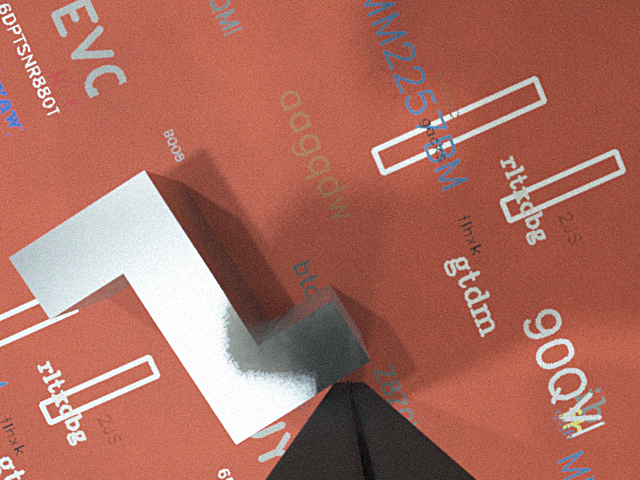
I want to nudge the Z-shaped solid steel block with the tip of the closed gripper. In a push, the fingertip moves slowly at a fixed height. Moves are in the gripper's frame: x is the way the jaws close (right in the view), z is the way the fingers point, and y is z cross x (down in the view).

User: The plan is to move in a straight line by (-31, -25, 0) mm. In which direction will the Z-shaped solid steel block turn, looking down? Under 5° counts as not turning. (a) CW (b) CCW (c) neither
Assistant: c

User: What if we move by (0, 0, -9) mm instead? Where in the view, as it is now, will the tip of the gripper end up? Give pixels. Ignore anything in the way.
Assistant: (351, 421)

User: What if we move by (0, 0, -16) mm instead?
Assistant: (354, 435)

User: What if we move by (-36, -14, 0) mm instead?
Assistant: (237, 359)

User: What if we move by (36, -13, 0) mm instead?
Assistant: (463, 365)
